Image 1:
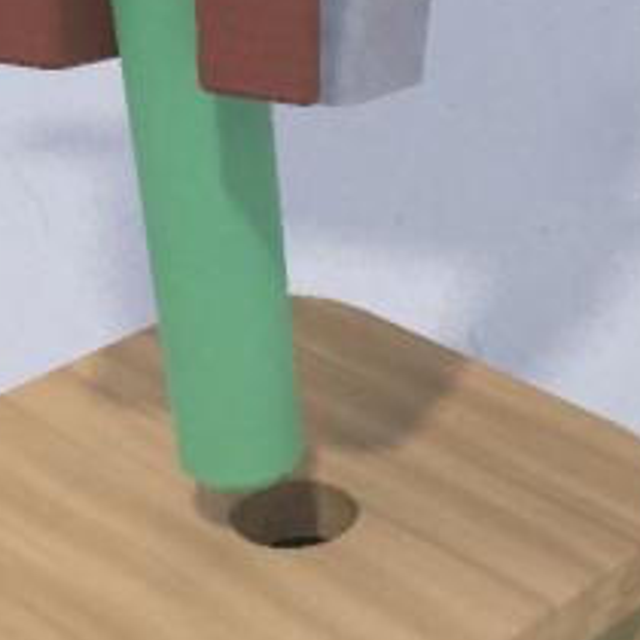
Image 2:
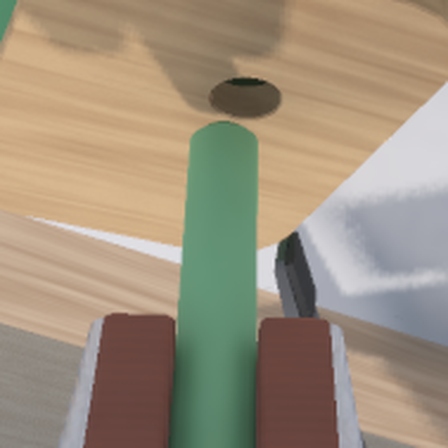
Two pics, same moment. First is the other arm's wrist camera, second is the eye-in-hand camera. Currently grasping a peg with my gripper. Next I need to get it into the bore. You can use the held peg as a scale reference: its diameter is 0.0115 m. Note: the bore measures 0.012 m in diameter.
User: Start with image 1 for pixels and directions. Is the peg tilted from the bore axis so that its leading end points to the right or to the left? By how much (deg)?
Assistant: Left, 1°
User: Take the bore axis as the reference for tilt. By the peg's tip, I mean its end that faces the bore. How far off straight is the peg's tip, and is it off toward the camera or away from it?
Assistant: 2°, toward the camera
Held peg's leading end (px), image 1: [242, 470]
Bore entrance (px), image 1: [295, 510]
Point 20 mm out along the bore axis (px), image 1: [272, 316]
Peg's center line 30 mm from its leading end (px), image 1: [204, 142]
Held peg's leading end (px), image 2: [224, 134]
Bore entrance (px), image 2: [246, 99]
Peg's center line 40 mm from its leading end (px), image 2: [214, 377]
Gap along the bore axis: 5.4 mm
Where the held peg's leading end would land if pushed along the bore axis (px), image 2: [225, 108]
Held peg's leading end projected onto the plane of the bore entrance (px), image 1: [249, 519]
